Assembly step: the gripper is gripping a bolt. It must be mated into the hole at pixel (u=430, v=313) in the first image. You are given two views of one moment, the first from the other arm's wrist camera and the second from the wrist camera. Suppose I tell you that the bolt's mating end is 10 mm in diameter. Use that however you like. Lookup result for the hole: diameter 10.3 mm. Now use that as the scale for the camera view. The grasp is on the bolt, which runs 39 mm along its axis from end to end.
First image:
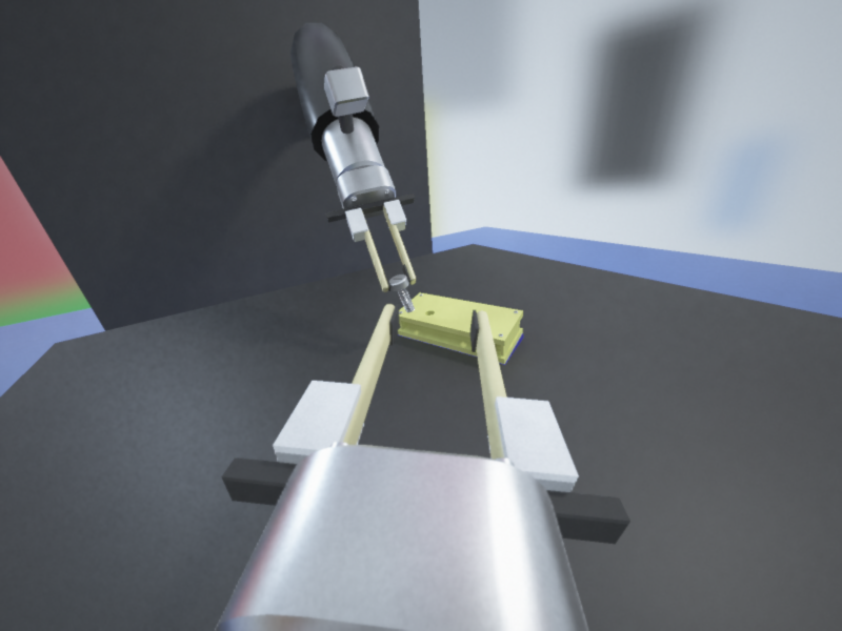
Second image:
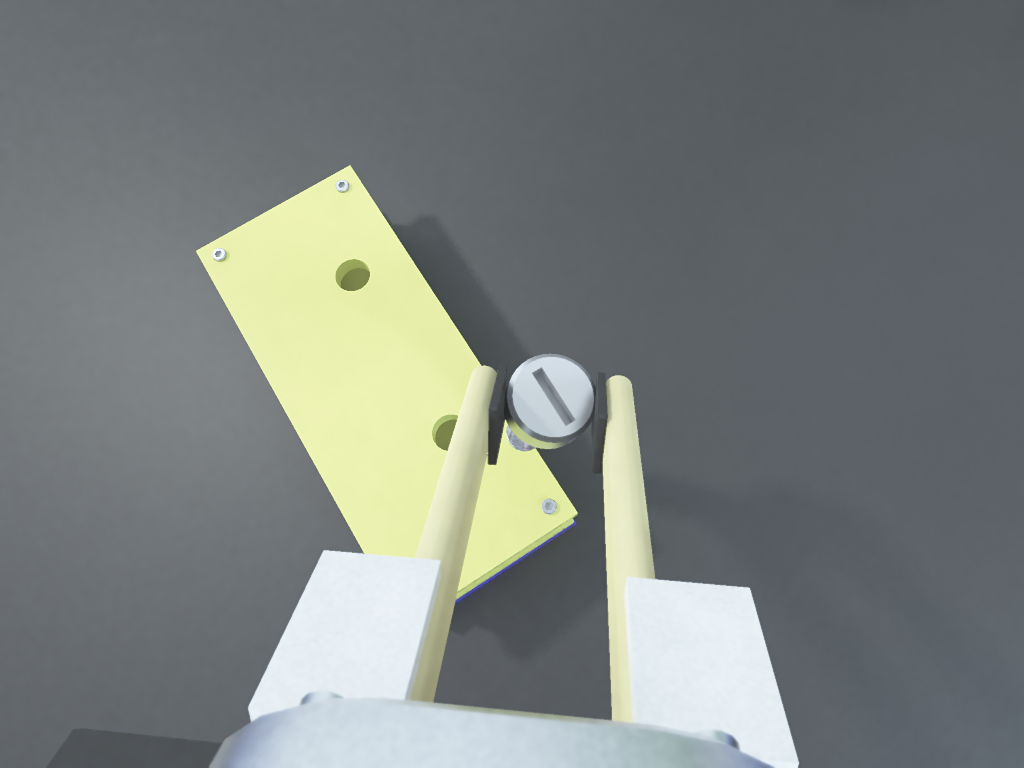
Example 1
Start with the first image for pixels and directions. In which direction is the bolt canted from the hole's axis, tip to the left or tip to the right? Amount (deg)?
right, 10°
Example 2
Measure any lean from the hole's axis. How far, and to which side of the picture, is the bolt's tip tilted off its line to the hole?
10° to the right
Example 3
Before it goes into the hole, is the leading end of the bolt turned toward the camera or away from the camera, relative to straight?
away
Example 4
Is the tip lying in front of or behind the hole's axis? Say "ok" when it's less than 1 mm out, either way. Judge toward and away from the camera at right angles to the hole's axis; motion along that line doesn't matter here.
in front
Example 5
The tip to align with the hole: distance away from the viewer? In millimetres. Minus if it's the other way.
+4
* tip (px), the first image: x=410, y=310
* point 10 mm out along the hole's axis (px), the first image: x=428, y=305
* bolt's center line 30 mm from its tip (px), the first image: x=400, y=286
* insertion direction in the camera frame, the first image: [0.15, 0.84, 0.52]
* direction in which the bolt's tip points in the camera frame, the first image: [0.31, 0.78, 0.55]
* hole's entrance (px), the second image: x=450, y=432
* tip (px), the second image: x=524, y=433
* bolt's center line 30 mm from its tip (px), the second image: x=545, y=406
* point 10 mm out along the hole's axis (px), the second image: x=445, y=424
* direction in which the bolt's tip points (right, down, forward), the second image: [-0.14, 0.25, 0.96]
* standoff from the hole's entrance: 10 mm
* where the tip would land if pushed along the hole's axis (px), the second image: x=525, y=441
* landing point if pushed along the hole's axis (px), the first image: x=412, y=318
